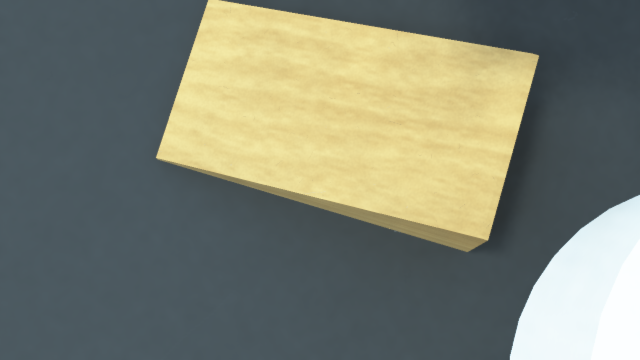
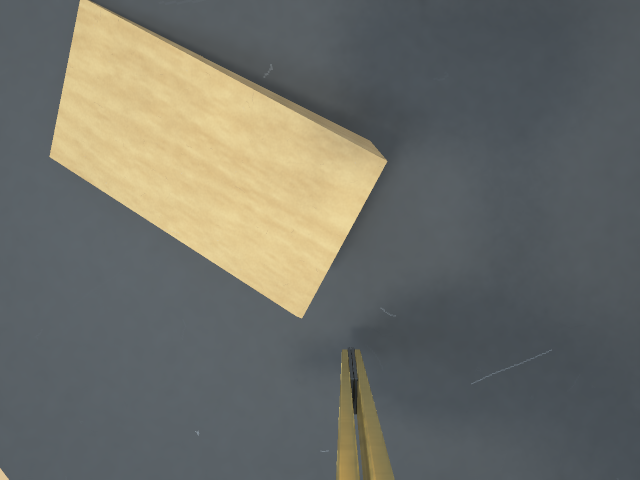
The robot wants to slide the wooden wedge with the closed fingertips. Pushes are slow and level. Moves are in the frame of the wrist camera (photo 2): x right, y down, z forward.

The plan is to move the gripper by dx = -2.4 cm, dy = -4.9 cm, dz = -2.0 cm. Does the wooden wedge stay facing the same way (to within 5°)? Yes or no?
Yes
